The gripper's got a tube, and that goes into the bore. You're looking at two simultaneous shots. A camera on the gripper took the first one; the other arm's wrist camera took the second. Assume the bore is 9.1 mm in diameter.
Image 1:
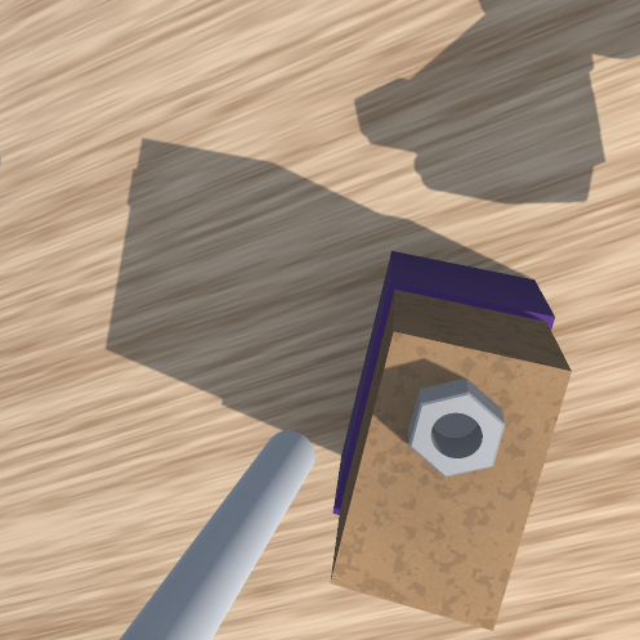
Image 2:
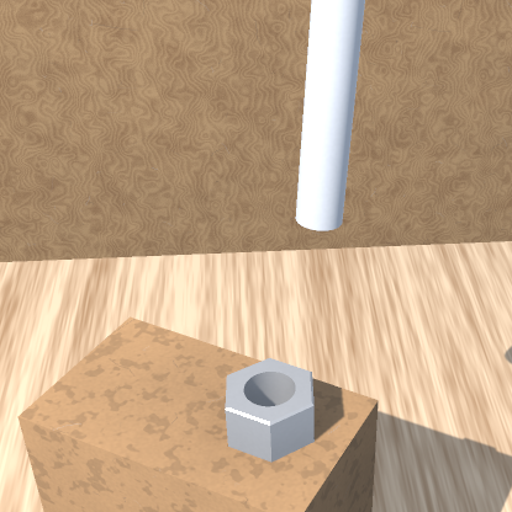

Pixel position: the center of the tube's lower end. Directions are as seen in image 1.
(290, 454)
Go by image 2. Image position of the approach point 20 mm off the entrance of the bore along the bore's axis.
(266, 299)
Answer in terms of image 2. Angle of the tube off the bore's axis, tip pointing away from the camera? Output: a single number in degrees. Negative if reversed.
-5
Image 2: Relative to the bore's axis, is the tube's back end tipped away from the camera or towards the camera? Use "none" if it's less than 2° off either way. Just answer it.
away
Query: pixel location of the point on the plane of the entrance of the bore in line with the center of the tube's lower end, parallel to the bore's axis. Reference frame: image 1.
(299, 421)
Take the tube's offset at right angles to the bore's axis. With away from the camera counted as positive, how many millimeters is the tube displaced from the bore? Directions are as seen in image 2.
27 mm
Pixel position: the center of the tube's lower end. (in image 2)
(319, 219)
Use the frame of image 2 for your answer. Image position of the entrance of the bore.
(269, 388)
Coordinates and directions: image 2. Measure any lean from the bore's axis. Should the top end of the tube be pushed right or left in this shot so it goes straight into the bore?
Left.
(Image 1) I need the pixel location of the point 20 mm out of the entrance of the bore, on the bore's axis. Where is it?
(461, 474)
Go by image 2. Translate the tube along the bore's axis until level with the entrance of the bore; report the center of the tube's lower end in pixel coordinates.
(318, 295)
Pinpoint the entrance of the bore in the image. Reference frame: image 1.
(456, 435)
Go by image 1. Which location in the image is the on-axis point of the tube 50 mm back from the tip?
(220, 558)
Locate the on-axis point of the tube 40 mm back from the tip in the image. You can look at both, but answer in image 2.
(337, 10)
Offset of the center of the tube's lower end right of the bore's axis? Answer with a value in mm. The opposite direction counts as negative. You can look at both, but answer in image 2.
+10
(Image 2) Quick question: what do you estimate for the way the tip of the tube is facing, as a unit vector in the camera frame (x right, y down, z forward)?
[-0.14, 0.84, 0.52]
